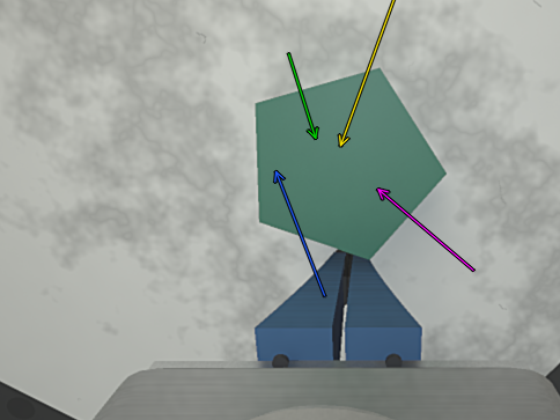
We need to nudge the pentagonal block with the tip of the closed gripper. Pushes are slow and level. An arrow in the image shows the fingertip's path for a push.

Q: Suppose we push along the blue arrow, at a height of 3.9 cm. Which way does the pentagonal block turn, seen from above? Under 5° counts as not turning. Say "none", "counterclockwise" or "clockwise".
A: clockwise
